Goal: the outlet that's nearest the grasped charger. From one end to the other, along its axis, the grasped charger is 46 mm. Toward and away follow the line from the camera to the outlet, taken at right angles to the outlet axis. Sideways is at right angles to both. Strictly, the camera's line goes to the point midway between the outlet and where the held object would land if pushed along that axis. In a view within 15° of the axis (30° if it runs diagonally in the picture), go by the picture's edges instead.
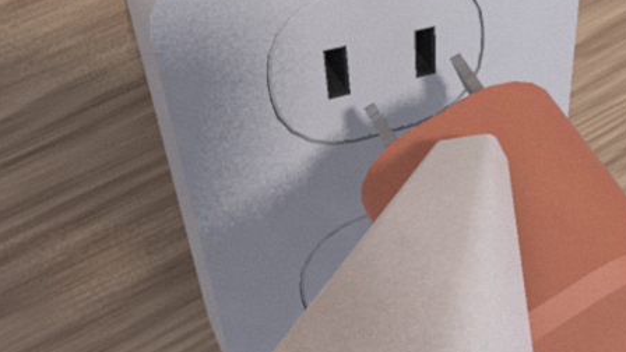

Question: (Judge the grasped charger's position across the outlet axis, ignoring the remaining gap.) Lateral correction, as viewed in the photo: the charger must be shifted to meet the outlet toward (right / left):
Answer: Left
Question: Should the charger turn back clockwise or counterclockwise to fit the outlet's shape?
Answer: clockwise
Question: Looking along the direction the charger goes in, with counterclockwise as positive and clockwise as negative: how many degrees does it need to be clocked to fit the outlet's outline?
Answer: -23°
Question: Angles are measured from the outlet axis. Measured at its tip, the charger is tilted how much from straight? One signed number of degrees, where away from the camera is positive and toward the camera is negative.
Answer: -6°
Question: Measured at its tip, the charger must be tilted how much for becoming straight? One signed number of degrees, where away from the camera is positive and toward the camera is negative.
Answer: +6°
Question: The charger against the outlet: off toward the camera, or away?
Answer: away
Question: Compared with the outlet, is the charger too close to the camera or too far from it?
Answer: Too far
